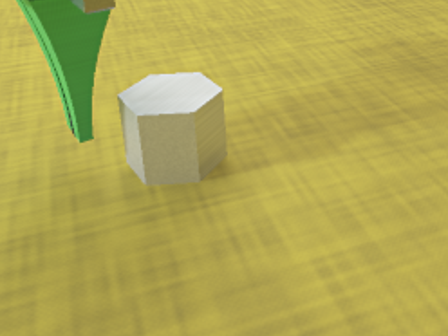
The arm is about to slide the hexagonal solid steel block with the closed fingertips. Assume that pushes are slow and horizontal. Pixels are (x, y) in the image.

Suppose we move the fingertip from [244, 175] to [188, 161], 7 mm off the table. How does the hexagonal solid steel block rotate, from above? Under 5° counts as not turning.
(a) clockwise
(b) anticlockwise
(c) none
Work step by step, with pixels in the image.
In the image, it goes mostly left.
The center of mass is at [173, 126]. Projected to the push's height, it's at [175, 143].
The push's line passes below the center of mass.
Pushing left, below the center of mass, turns it clockwise.
Answer: a
